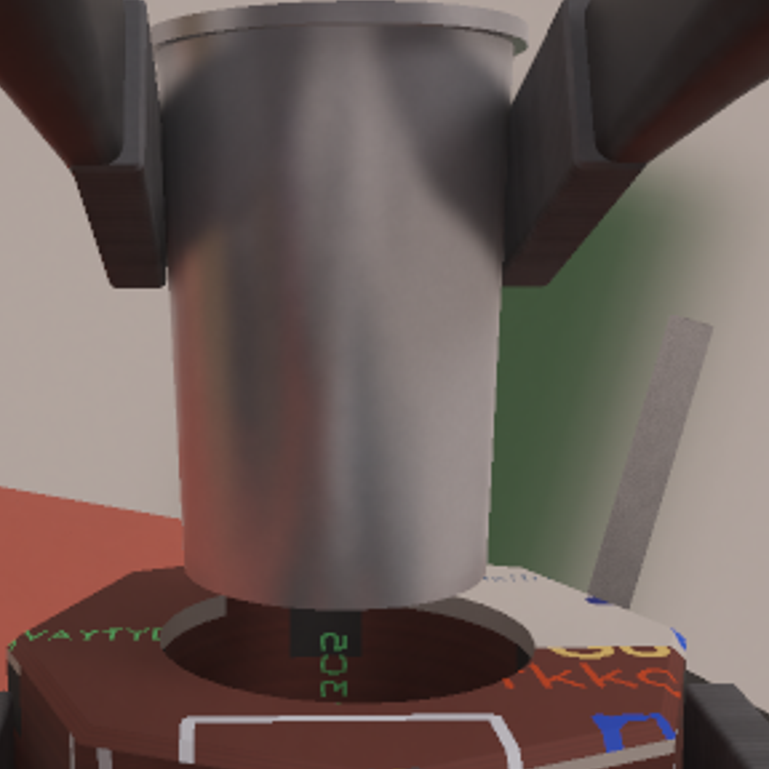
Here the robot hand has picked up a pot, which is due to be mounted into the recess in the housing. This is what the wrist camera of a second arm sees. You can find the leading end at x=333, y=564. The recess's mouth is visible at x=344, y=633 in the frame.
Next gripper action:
It's lined up and straight, so push it straight in.
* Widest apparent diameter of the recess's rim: 374 px
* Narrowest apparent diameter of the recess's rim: 120 px
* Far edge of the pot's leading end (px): x=334, y=529
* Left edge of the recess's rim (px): x=161, y=630
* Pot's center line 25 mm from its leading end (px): x=333, y=349
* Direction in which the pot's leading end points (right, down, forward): [0.01, 0.99, 0.10]
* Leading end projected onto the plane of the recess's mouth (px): x=333, y=639
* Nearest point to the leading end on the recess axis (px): x=344, y=560
